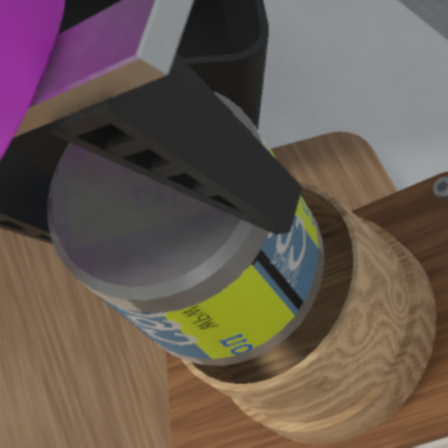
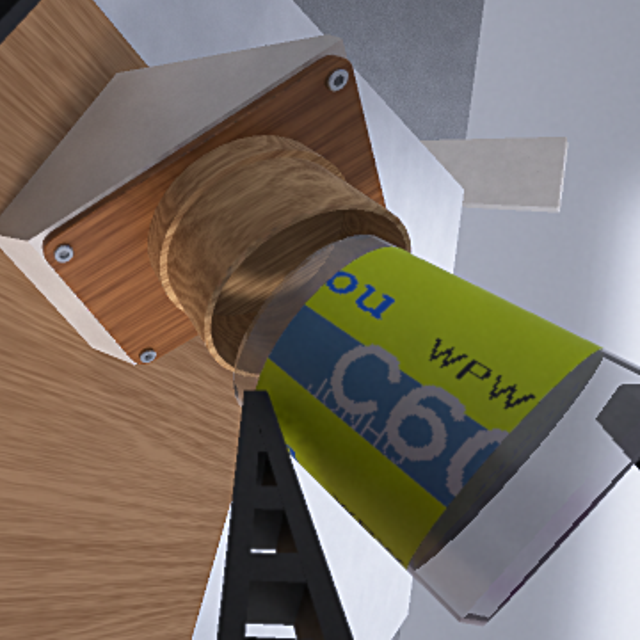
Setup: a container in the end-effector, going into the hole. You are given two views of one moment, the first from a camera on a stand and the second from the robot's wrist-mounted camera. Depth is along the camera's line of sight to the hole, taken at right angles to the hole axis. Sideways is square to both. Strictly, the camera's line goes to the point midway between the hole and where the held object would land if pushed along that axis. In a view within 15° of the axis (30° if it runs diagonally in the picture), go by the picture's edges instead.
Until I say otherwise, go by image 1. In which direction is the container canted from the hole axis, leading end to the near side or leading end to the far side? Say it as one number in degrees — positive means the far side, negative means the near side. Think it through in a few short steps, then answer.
If it were straight, the container would be seen about 43° from end-on
It's seen about 28° from end-on
Its tail end leans 43 - 28 = 15° to the near side, so its leading end points to the far side
=> 15

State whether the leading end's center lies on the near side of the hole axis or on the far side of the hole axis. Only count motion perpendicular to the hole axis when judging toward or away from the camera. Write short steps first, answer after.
Image 1: leading end at (225, 268), hole at (257, 280)
Image 2: leading end at (307, 323), hole at (309, 300)
Let g be the gap along the axis, d the offset away from image 1's camera, and s the offset downward in image 1
s ≈ 2.0 mm
In image 1 it looks 7.7 mm out along the axis: 0.66 g + 0.75 d = 7.7
In image 2 it looks 3.5 mm out along the axis: 0.82 g - 0.5 d + 0.27 s = 3.5
Solving: g = 6.4 mm, d = 4.6 mm
=> far side
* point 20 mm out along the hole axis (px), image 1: (209, 246)
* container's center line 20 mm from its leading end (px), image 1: (197, 236)
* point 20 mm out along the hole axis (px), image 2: (370, 364)
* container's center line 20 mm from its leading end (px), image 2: (394, 386)
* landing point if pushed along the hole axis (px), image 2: (290, 304)
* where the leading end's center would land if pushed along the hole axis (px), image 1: (241, 279)
